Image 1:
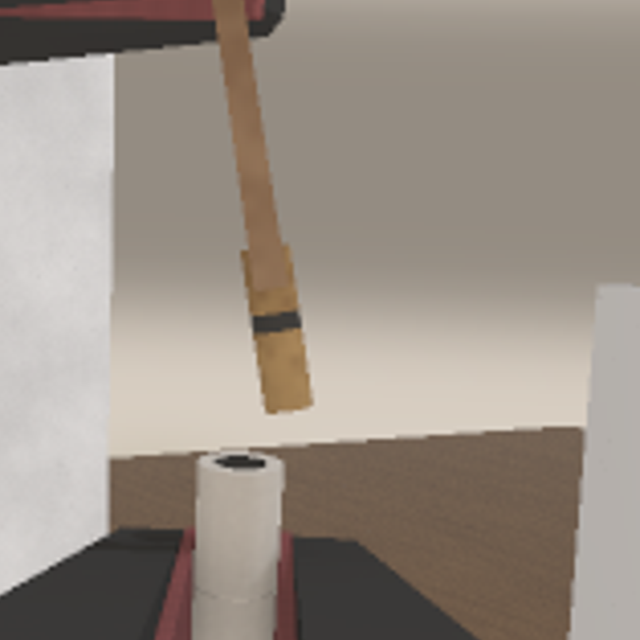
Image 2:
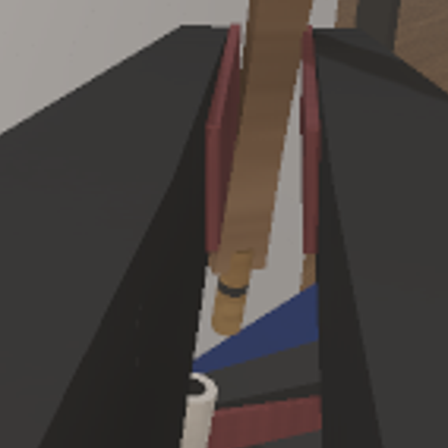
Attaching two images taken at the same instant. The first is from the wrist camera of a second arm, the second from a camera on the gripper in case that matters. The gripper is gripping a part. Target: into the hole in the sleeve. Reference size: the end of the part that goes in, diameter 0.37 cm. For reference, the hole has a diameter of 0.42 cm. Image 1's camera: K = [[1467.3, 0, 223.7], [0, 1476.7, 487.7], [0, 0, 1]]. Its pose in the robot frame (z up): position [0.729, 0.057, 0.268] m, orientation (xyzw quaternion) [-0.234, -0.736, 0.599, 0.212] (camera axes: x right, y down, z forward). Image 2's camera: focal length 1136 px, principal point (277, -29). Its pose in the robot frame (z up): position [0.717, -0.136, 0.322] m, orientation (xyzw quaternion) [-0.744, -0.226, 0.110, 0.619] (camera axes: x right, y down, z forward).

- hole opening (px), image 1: (240, 462)
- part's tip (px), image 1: (289, 409)
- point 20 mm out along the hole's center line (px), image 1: (253, 203)
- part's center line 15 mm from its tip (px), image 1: (258, 205)
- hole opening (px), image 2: (188, 386)
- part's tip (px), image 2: (225, 326)
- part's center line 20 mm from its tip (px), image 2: (249, 186)
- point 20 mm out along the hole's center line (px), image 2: (219, 224)
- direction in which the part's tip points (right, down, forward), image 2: [-0.15, 0.91, 0.39]
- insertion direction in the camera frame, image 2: [-0.19, 0.97, 0.16]
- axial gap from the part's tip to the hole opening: 5.6 mm
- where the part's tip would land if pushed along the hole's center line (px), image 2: (217, 368)
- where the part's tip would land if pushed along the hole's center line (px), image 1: (285, 481)

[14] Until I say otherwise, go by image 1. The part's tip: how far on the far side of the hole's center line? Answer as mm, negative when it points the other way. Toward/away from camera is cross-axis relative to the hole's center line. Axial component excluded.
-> -4.9

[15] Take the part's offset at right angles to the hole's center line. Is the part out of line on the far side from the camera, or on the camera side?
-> On the camera side, 4.9 mm.

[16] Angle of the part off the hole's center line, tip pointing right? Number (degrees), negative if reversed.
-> 12

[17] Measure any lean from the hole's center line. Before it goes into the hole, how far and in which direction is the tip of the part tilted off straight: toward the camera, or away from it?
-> 7° toward the camera

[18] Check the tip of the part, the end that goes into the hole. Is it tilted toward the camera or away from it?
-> Toward the camera
